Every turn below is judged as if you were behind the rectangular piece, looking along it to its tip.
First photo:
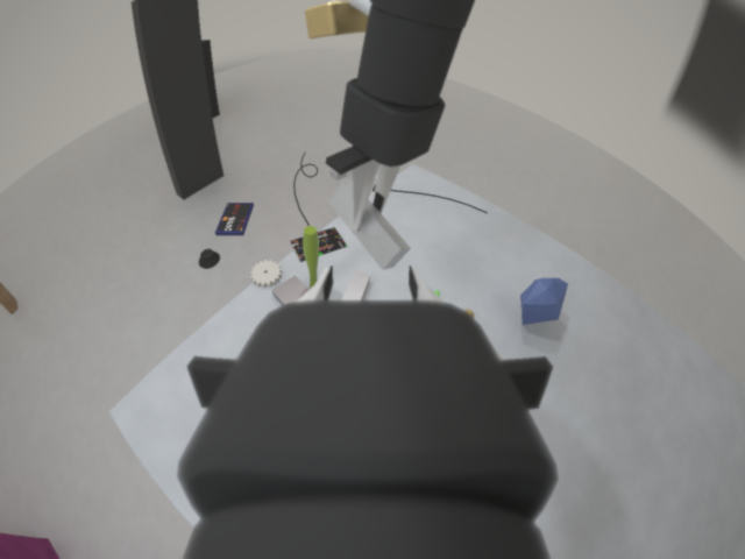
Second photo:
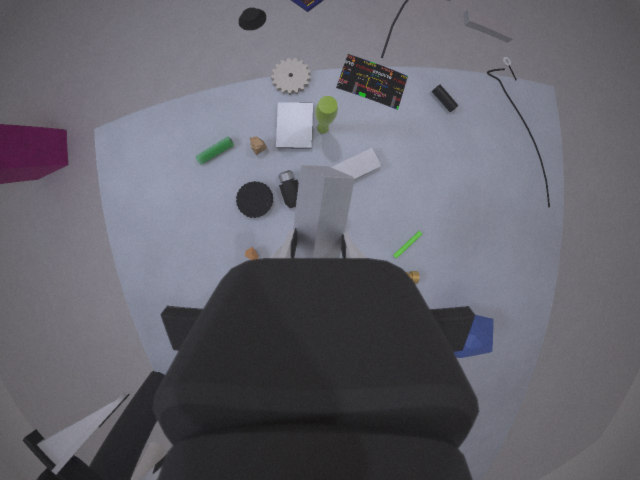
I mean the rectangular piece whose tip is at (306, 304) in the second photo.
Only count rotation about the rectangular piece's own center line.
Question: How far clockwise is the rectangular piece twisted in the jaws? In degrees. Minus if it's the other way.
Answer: -29.9
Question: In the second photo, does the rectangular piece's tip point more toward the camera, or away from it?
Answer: Away
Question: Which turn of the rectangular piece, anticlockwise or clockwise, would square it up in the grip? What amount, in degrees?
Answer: 29.9° clockwise
